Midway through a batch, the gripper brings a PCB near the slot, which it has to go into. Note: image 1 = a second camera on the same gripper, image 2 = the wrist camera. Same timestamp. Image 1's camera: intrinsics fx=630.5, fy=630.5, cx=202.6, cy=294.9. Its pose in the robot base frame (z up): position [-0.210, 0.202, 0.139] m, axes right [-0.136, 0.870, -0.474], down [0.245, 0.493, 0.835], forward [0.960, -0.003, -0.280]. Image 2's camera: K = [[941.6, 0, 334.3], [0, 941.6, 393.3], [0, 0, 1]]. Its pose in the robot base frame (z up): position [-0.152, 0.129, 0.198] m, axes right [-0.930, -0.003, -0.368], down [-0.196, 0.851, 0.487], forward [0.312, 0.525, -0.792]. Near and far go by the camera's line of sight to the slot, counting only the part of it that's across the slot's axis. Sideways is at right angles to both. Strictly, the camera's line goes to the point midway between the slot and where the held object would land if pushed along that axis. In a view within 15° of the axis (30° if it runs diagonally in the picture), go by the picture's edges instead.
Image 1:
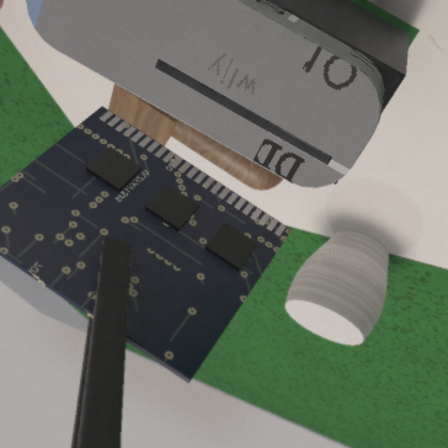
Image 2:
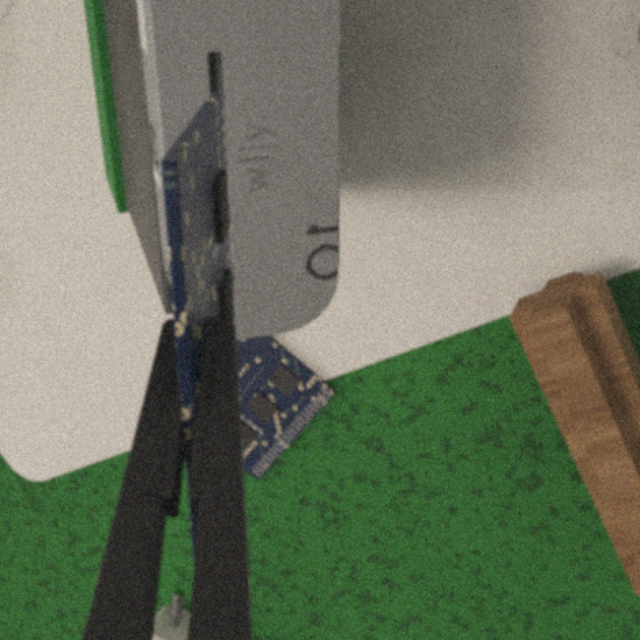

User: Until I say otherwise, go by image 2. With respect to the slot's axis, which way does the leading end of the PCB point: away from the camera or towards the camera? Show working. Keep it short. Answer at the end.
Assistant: Leading end at (226, 257)
30 mm back along its center line: (201, 333)
If it were straight, that would be at (275, 348)
The difference has a component of 44.3 px towards the camera
At about 6.97 px/mm, that's 44.3 / 6.97 = 6.4 mm
Its tail end leans asin(6.4 / 30) = 12° that way, so its leading end points away from the camera
Answer: Away

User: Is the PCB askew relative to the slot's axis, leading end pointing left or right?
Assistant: Right

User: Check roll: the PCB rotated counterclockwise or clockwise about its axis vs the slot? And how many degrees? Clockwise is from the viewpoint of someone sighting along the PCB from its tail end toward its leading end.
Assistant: 1° clockwise

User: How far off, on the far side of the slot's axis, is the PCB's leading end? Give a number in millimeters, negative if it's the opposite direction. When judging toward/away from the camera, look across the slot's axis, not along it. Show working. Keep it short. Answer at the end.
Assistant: Image 2: leading end at (226, 257), slot at (223, 194)
Image 1: leading end at (195, 169), slot at (243, 112)
Let g be the gap along the axis, d the offset away from image 2's camera, and s the offset to the right in image 2
s ≈ -4.7 mm
In image 2 it looks 8.2 mm out along the axis: 0.38 g + 0.93 d + 0.03 s = 8.2
In image 1 it looks 15.3 mm out along the axis: 0.33 g - 0.61 d - 0.72 s = 15.3
Solving: g = 30.0 mm, d = -3.3 mm
Answer: -3.3
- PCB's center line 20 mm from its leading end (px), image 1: (146, 222)
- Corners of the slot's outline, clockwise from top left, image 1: (158, 58), (332, 157), (327, 165), (154, 67)
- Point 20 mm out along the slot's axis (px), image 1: (222, 135)
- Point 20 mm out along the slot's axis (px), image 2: (248, 234)
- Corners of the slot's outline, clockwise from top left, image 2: (207, 52), (221, 51), (236, 315), (224, 317)
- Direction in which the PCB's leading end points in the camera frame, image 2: [0.00, -0.44, 0.90]
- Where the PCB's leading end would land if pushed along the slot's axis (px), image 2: (191, 192)
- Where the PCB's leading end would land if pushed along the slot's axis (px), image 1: (230, 129)
